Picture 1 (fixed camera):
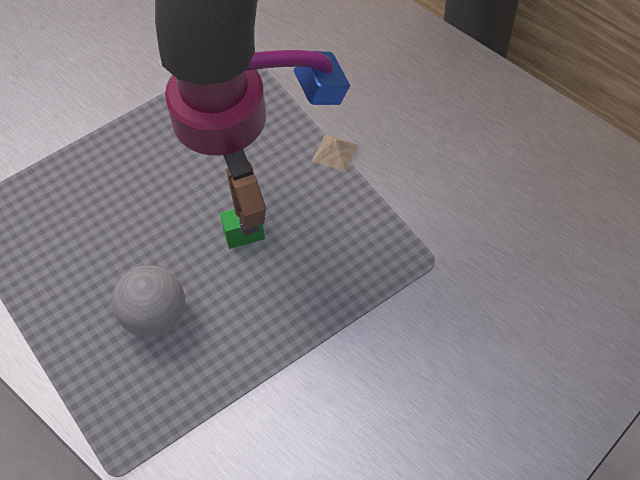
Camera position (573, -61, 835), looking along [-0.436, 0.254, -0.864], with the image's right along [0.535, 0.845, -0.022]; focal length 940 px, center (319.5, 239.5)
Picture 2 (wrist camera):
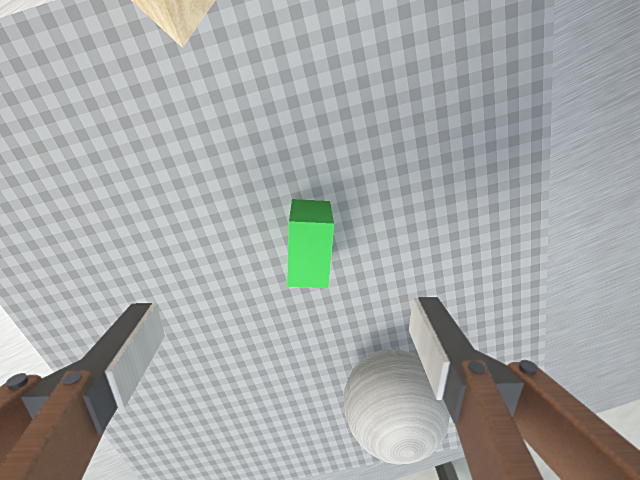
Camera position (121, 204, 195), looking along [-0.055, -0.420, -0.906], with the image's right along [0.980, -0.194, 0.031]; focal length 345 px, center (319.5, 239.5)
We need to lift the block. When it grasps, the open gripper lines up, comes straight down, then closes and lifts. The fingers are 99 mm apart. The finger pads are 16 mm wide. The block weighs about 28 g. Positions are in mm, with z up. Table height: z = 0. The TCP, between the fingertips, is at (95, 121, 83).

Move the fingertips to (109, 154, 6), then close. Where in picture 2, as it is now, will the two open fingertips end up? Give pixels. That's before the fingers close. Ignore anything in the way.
(217, 181) and (394, 179)

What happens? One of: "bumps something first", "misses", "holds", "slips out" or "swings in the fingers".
misses

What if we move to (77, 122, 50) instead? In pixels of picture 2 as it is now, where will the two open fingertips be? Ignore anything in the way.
(153, 281) and (356, 277)

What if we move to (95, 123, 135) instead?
(81, 444) and (463, 432)

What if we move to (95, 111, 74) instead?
(179, 323) and (406, 318)
